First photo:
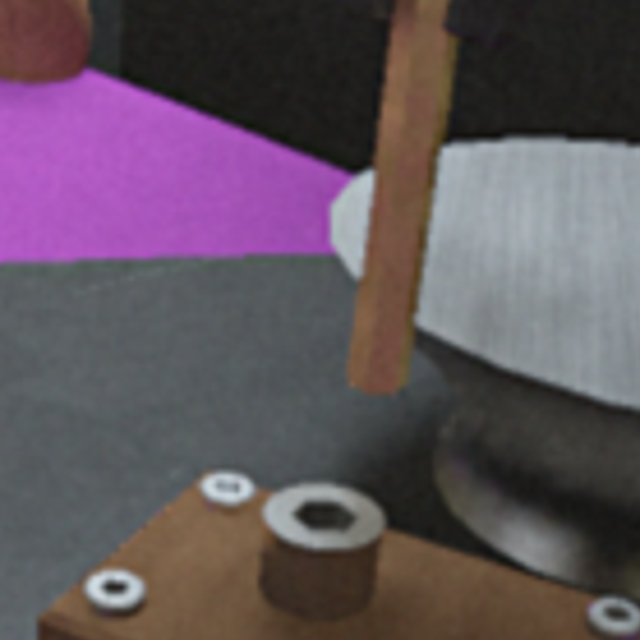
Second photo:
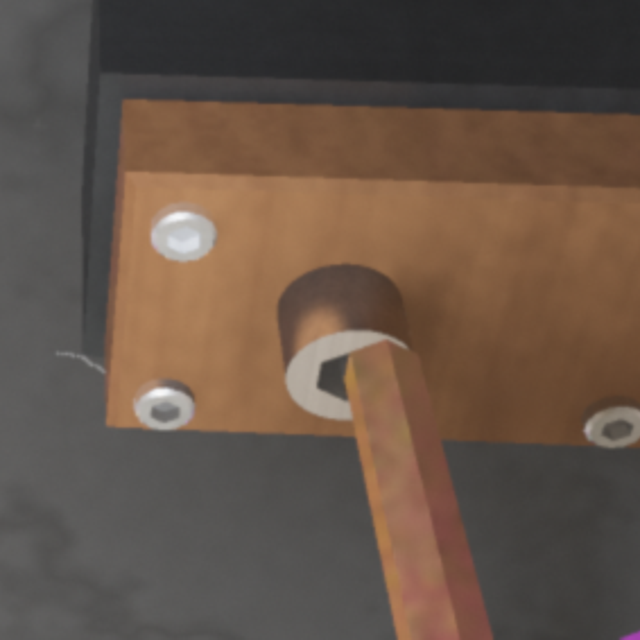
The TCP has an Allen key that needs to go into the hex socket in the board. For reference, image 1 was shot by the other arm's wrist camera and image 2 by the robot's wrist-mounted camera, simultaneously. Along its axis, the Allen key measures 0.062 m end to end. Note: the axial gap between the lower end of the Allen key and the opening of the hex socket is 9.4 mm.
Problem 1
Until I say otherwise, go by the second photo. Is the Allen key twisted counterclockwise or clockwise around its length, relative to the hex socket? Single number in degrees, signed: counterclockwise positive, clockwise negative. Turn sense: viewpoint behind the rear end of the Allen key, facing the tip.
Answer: 0
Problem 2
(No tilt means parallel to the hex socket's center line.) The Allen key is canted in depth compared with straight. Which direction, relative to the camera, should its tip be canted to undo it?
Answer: Toward the camera
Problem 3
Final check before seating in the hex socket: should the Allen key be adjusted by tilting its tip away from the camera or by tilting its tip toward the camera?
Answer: It should be adjusted by tilting its tip 3° toward the camera.
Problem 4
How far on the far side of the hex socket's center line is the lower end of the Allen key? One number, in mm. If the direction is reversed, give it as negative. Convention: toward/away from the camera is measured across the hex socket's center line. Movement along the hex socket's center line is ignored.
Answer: -11.5
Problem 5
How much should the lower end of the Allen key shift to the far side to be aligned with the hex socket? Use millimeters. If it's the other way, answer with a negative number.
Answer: +11.5
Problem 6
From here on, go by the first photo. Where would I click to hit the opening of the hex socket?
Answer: (324, 516)
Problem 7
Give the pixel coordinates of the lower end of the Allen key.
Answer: (376, 383)
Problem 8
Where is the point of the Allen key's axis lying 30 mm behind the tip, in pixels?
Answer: (417, 95)
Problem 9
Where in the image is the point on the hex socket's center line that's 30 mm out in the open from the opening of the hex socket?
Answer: (356, 228)
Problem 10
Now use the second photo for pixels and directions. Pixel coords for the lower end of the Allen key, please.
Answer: (380, 363)
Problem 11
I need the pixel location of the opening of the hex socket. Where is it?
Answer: (351, 376)
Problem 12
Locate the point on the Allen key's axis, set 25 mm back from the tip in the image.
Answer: (441, 624)
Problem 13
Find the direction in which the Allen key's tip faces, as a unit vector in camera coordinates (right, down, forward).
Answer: [0.05, -0.57, 0.82]
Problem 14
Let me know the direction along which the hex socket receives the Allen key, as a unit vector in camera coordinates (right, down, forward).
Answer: [0.05, -0.61, 0.79]
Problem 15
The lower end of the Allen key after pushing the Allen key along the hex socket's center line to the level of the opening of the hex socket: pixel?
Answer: (363, 282)
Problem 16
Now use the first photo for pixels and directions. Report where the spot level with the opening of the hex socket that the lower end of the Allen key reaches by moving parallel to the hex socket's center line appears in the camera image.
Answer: (366, 464)
